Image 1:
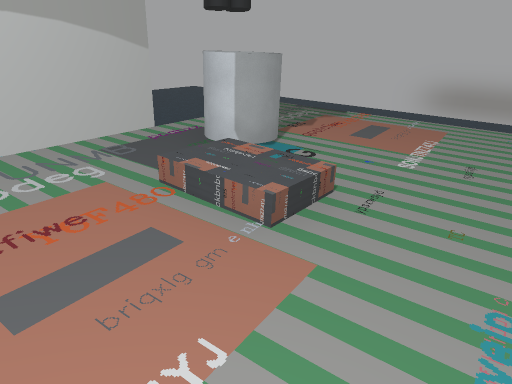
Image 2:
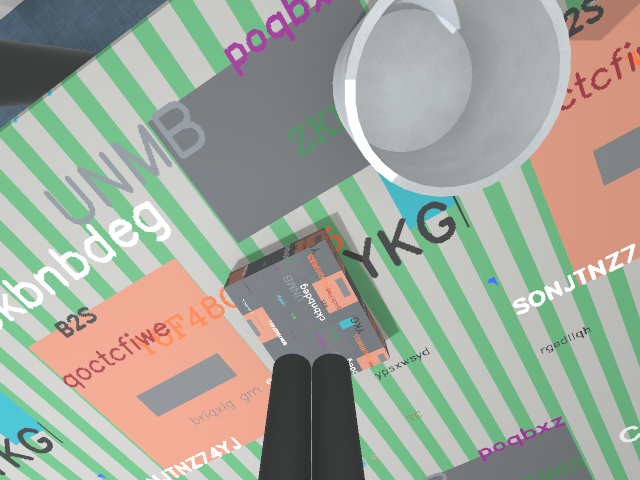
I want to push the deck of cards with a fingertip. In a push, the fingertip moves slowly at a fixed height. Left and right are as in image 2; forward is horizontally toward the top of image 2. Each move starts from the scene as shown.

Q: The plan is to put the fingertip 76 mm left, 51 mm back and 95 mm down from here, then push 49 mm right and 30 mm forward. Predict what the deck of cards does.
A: It slides, and turns clockwise by about 25° (seen from above).

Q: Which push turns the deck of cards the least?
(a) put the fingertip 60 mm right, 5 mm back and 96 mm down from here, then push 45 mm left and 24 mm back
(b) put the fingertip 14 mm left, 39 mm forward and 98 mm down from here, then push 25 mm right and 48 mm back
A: (a)

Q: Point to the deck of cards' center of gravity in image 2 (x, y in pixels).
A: [310, 316]

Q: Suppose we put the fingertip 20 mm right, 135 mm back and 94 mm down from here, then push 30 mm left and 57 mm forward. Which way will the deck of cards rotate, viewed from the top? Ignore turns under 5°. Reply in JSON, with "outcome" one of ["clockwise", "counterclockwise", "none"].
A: {"outcome": "clockwise"}

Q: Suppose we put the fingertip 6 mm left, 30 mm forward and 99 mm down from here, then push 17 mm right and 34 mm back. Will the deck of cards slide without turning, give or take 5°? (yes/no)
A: no

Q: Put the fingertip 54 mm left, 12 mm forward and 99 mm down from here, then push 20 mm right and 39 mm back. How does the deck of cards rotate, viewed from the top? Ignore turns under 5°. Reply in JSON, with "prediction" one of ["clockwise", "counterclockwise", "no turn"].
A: {"prediction": "counterclockwise"}

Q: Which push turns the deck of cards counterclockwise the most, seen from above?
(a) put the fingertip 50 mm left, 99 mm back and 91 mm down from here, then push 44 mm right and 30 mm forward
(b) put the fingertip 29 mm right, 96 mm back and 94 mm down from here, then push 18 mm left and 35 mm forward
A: (a)

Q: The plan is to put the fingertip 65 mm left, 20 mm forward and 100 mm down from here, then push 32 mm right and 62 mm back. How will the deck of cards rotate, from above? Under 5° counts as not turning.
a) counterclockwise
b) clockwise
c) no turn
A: a

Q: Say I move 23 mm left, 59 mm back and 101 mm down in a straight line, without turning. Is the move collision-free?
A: No.

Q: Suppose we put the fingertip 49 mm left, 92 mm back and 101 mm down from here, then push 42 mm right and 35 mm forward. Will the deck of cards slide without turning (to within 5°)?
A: No.

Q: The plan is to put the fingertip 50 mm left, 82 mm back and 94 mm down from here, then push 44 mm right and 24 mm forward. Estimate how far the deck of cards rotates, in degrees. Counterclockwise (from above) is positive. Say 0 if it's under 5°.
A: 21

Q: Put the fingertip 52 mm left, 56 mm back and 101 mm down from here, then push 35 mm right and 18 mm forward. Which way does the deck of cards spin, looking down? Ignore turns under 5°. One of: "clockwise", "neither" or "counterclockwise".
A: clockwise

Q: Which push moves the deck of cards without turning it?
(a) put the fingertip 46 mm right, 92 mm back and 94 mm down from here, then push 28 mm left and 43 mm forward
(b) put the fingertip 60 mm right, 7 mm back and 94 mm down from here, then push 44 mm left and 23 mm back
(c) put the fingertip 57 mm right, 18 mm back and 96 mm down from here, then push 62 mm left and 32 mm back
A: (b)
